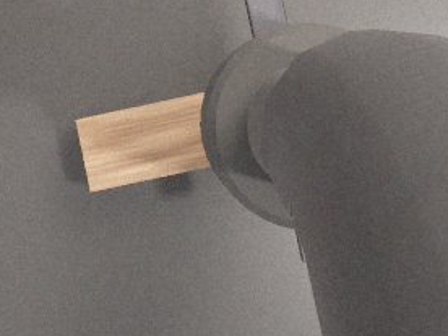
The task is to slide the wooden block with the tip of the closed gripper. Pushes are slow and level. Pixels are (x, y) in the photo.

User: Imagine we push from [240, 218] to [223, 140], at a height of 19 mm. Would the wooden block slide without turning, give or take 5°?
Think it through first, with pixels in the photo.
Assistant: In the photo, it goes mostly up.
The center of mass is at [157, 138].
The push's line passes right of the center of mass.
Pushing up, right of the center of mass, turns it counterclockwise.
Answer: No
